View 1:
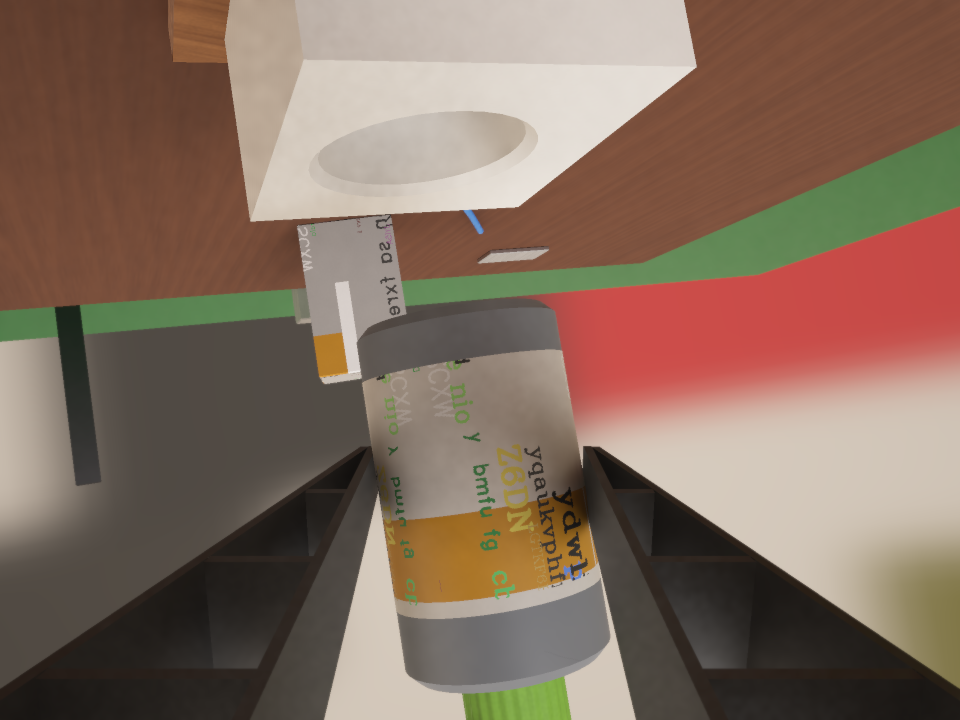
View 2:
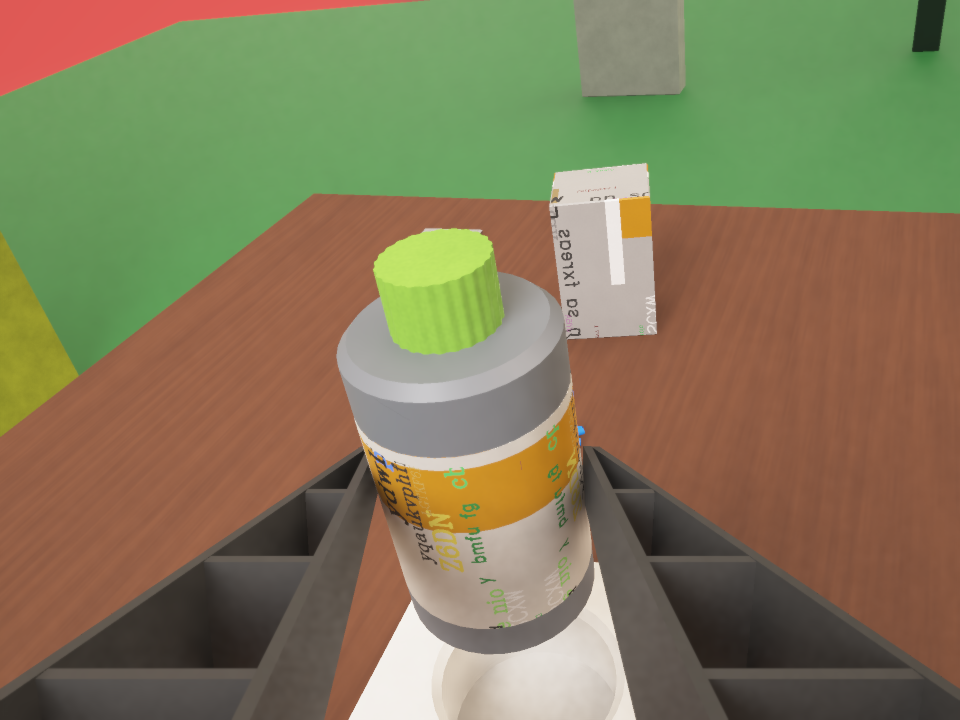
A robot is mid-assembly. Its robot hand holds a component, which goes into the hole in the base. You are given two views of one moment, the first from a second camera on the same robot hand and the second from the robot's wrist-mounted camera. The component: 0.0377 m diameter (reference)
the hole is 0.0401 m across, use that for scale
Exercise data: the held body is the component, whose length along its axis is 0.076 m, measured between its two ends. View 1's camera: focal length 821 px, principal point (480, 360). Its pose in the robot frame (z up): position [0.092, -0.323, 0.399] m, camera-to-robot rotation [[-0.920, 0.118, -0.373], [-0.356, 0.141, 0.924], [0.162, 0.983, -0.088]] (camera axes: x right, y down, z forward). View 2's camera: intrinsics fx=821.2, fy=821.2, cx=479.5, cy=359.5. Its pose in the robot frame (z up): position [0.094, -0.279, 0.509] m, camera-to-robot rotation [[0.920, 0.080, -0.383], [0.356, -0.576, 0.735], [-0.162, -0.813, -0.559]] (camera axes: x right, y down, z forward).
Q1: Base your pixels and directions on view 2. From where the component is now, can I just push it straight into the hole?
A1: Yes. It's lined up and straight, so push it straight in.
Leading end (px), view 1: (454, 318)
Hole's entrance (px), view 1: (424, 159)
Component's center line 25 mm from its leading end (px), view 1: (475, 450)
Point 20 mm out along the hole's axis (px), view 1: (441, 260)
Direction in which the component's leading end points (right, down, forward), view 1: [-0.16, -0.98, 0.09]
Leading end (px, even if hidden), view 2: (503, 581)
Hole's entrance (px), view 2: (526, 672)
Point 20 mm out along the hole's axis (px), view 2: (514, 616)
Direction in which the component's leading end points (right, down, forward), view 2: [0.16, 0.81, 0.56]
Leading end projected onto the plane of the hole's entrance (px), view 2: (523, 672)
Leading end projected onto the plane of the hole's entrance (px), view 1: (428, 158)
